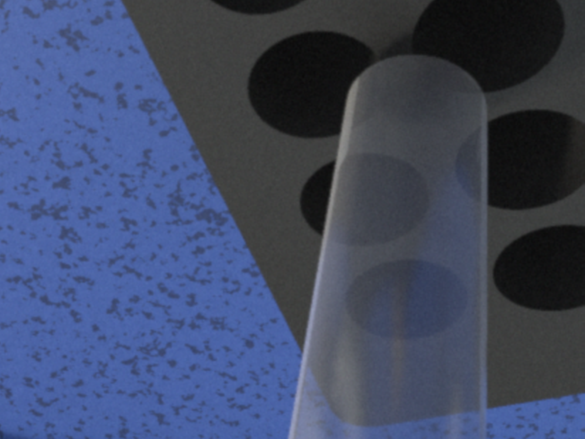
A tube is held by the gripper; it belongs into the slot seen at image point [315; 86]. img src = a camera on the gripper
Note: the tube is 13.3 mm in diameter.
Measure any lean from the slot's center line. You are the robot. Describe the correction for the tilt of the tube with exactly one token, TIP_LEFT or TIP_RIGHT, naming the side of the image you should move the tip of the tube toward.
TIP_LEFT
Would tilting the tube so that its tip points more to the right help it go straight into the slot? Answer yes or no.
no
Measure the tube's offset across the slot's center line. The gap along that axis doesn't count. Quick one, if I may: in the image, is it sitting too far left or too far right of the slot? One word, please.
right
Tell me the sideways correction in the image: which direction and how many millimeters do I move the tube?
Left, 9.4 mm
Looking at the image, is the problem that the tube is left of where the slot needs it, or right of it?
It's right of it.
